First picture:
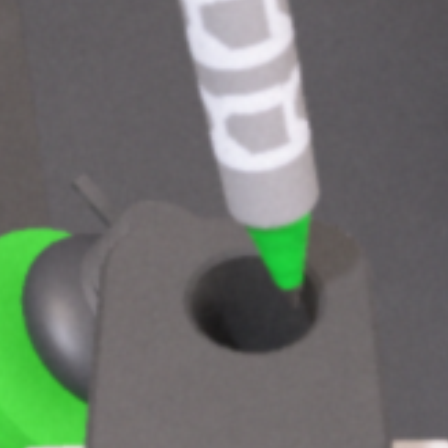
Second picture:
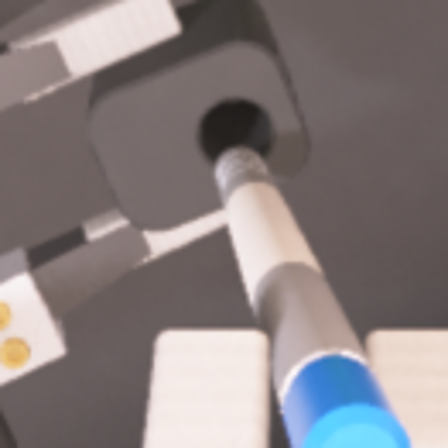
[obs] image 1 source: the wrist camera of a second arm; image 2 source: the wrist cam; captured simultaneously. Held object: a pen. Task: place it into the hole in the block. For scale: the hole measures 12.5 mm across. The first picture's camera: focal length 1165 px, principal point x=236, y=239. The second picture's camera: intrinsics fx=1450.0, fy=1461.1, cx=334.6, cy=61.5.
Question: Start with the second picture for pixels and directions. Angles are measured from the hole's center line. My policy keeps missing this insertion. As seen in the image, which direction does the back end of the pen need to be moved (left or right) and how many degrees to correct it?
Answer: Left, 2 degrees

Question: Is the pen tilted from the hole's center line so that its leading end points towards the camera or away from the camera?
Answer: away

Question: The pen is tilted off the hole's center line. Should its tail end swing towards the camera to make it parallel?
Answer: no

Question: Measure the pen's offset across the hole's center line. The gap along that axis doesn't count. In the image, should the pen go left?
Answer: No

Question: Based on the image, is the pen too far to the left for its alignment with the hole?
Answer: Yes

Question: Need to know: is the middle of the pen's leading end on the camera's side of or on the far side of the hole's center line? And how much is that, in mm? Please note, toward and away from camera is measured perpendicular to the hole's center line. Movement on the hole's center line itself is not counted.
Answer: far side, 4.0 mm

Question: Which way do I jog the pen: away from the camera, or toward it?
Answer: toward
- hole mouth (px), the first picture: x=254, y=297
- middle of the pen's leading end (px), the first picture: x=294, y=304
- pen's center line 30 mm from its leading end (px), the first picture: x=241, y=38
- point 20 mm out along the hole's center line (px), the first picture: x=254, y=143
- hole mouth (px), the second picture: x=236, y=135
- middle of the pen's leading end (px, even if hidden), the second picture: x=235, y=159
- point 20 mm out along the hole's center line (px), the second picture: x=242, y=173
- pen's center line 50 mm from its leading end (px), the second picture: x=256, y=211
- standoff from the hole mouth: 0.9 mm
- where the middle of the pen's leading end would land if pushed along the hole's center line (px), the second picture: x=234, y=158
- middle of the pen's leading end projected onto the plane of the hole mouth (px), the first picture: x=293, y=310

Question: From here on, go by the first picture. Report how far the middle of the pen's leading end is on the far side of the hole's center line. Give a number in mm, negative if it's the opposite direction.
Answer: -1.5

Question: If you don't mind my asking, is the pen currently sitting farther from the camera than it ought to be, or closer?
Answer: closer
